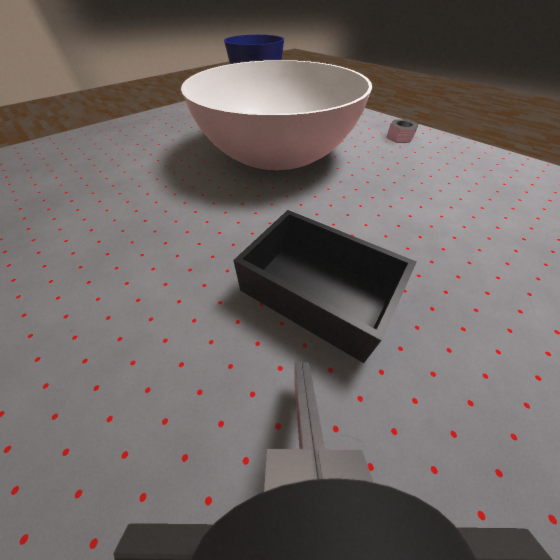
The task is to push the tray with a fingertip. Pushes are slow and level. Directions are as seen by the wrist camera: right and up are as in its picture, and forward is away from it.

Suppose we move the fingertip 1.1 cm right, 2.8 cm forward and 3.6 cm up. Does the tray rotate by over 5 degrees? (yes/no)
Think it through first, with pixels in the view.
The push goes from (301, 372) to (315, 299).
In the view, it goes mostly up.
The center of mass is at (320, 280).
The push's line passes through the center of mass.
Pushing up, through the center of mass, slides it with almost no turn.
Answer: no

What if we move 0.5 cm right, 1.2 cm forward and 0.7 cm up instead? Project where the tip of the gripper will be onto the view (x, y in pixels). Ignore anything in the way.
(308, 352)

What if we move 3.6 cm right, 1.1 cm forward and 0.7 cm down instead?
(362, 376)
